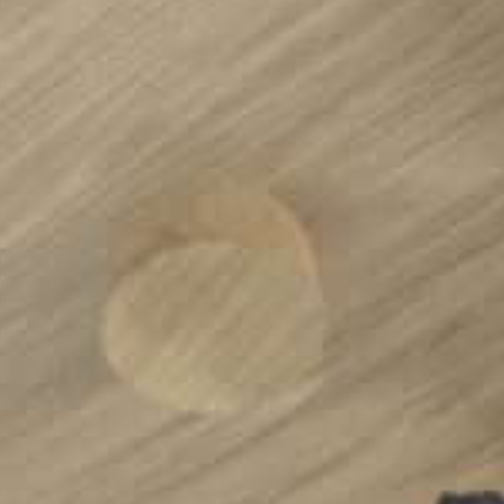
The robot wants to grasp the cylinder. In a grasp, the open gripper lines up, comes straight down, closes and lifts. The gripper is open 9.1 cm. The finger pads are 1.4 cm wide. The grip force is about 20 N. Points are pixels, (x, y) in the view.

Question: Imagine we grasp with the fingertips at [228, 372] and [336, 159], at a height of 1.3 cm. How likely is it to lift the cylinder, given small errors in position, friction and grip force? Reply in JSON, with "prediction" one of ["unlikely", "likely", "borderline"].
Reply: {"prediction": "borderline"}
